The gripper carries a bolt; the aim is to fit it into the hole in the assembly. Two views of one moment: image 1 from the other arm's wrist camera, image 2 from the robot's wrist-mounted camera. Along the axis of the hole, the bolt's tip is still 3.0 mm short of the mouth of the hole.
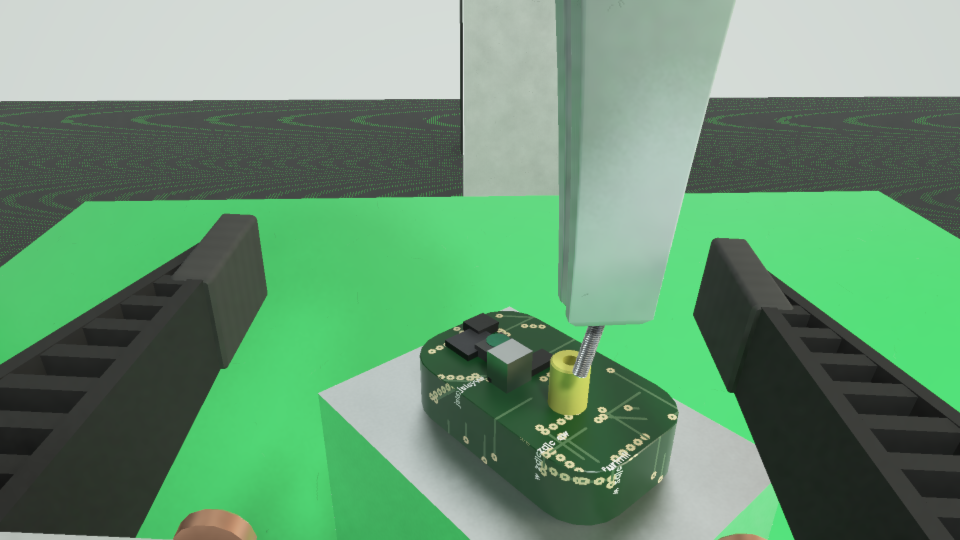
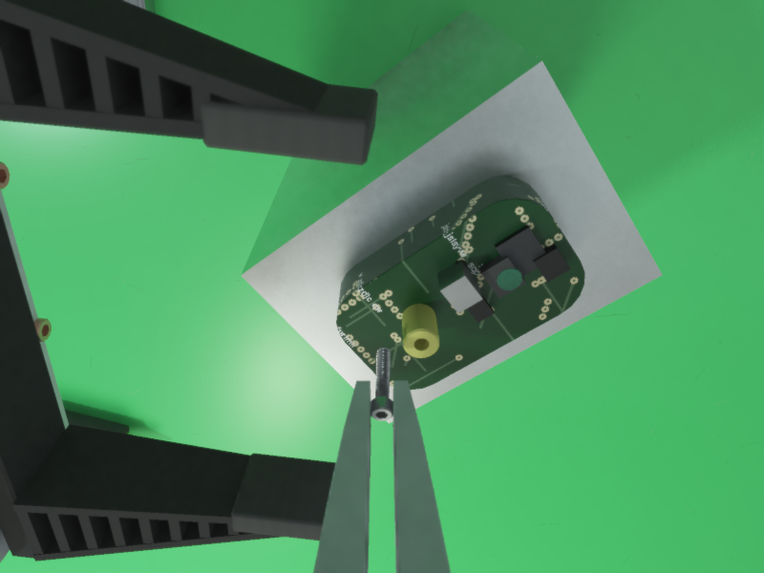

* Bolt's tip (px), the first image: (579, 373)
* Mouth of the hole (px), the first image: (570, 360)
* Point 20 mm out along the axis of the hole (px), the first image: (578, 273)
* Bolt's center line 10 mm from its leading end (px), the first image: (594, 330)
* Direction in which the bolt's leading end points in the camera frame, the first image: [-0.21, 0.86, 0.46]
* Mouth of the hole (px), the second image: (421, 344)
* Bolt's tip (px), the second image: (383, 351)
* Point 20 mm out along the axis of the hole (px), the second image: (427, 405)
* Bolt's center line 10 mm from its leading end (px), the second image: (382, 387)
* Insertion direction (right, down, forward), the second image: [0.00, -0.51, 0.86]
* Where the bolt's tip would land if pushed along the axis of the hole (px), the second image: (383, 343)
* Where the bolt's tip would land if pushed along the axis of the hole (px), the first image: (578, 386)
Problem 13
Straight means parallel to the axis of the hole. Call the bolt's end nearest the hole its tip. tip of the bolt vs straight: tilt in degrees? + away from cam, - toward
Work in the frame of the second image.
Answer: -11°
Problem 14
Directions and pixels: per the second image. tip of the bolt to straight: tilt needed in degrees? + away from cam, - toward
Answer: +11°
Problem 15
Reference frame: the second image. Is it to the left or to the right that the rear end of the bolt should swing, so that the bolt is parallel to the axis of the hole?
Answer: Right
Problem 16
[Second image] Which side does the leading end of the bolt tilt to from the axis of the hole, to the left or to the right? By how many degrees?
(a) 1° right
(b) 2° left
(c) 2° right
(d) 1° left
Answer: c
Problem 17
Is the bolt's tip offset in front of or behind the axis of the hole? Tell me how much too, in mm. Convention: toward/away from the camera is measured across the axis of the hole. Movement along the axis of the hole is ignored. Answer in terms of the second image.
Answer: 0.8 mm in front
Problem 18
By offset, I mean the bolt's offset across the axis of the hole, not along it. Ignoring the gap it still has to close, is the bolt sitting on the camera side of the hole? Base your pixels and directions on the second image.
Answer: Yes
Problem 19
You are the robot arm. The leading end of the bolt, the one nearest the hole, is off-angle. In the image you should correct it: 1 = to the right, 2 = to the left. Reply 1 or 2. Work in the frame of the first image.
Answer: 1
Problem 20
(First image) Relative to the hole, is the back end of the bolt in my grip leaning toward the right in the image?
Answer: Yes
